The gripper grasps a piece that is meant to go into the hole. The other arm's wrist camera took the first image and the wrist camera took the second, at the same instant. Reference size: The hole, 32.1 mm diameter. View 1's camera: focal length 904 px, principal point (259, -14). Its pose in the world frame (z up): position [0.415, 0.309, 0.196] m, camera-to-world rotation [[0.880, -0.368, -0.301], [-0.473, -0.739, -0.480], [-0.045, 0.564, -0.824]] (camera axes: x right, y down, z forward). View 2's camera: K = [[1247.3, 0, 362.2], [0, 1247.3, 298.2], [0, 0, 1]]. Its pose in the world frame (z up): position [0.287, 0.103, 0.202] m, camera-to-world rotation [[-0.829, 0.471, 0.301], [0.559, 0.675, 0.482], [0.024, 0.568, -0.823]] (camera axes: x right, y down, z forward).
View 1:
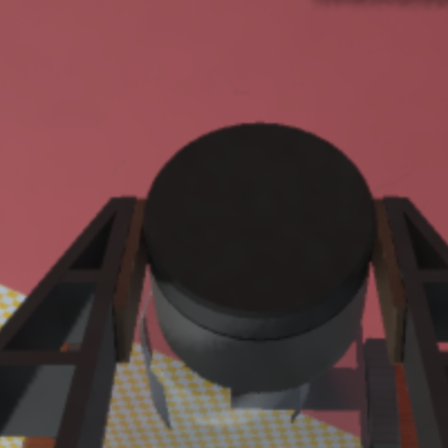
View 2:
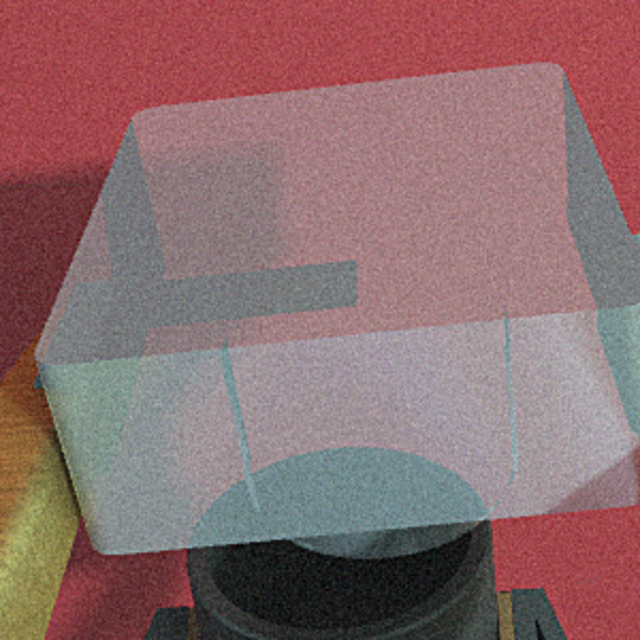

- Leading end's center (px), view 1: (225, 317)
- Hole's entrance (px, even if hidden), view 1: (259, 290)
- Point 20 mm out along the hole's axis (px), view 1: (259, 347)
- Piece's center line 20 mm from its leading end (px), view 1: (230, 373)
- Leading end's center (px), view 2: (382, 470)
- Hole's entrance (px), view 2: (338, 534)
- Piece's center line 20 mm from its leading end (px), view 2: (362, 325)
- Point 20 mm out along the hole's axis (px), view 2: (319, 395)
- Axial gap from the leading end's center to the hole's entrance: 9 mm
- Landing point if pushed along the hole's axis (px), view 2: (389, 531)
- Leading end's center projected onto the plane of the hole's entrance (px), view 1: (224, 290)

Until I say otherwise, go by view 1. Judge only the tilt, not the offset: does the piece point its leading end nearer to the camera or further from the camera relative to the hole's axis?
Further

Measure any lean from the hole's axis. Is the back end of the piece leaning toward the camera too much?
Yes

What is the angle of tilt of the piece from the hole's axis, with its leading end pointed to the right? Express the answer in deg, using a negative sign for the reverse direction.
-1
